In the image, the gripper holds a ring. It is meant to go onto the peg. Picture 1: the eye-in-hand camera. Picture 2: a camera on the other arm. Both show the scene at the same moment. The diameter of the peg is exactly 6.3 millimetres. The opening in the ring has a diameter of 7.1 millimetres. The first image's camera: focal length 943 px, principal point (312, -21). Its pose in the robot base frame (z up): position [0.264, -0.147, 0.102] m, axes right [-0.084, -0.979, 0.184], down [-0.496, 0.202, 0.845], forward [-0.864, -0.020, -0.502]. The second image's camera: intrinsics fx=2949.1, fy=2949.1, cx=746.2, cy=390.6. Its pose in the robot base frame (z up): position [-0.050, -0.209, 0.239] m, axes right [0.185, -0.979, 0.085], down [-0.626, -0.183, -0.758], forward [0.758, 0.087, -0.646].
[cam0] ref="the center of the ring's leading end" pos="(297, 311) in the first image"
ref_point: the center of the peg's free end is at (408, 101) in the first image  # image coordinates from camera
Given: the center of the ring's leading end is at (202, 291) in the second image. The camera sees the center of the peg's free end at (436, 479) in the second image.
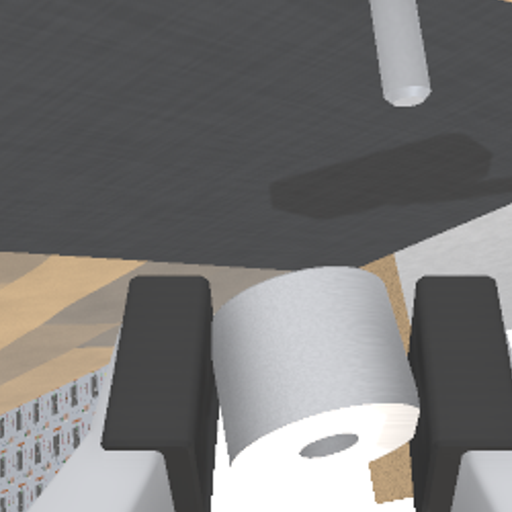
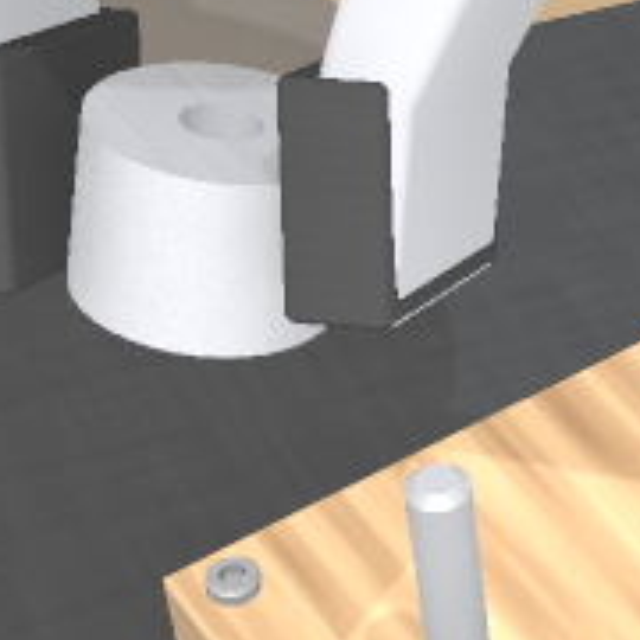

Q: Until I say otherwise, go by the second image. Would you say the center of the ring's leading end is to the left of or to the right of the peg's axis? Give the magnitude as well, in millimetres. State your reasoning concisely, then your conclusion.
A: Leading end at (202, 291), peg at (436, 479)
Gap along the axis ≈ 24.2 mm
Pushed straight on, it lands at (240, 484)
Its miss has a component of 194.2 px to the left
Scale that way ≈ 10.96 px/mm
Offset = 194.2 / 10.96 = 17.7 mm
Final answer: left, 17.7 mm
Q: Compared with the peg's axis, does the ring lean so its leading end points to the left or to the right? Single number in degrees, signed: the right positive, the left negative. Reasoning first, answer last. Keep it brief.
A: Leading end at (202, 291)
10 mm back along its center line: (214, 189)
If it were straight, that would be at (185, 204)
The difference has a component of 30.3 px to the right
At about 12.02 px/mm, that's 30.3 / 12.02 = 2.5 mm
Its back end leans asin(2.5 / 10) = 14° that way, so its leading end points to the left
Final answer: -14
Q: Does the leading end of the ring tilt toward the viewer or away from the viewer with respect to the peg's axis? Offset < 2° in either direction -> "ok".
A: toward
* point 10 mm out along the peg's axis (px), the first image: (420, 176)
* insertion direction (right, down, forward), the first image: [-0.11, -0.90, 0.42]
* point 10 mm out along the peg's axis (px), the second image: (426, 402)
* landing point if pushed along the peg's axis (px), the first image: (279, 126)
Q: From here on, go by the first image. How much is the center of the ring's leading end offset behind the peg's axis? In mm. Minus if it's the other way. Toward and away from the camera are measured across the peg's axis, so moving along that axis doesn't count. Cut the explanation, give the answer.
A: 3.9
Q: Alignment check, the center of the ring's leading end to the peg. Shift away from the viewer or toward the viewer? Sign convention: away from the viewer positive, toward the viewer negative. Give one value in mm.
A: -3.9
